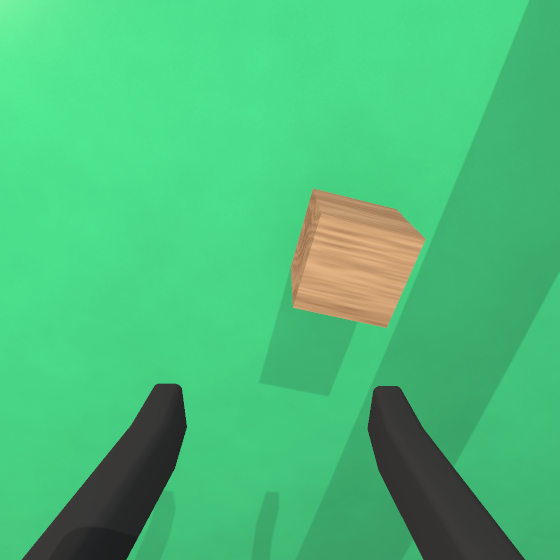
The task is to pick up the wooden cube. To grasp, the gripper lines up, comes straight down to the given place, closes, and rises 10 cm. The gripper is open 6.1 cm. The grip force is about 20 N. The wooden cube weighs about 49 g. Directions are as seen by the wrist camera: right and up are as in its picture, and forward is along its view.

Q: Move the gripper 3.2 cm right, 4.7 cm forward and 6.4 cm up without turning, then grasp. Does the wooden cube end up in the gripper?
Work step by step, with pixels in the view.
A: Open fingertips: [281, 232] and [417, 233]
Their height above the table: 2.4 cm
Way in: clear.
The fingers overlap it by 2.0 cm from their tips.
Width at the pads: 4.6 cm
Once gripped, the pads press on it about 5° from head-on.
Weight: about 49 g
Center of mass: [348, 255], 1.3 cm horizontally from the middle of where it's gripped
The pads can hold that.
Answer: Yes

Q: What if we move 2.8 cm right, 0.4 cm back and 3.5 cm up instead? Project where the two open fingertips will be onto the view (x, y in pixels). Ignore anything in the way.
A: [268, 301] and [459, 304]

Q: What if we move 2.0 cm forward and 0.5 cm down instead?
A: [197, 403] and [357, 404]

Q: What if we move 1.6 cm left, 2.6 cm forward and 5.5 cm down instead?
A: [161, 524] and [315, 526]

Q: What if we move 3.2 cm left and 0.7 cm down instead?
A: [85, 429] and [271, 431]

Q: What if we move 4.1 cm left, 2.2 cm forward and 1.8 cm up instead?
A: [92, 342] and [250, 344]

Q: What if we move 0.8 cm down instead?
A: [184, 431] and [370, 433]
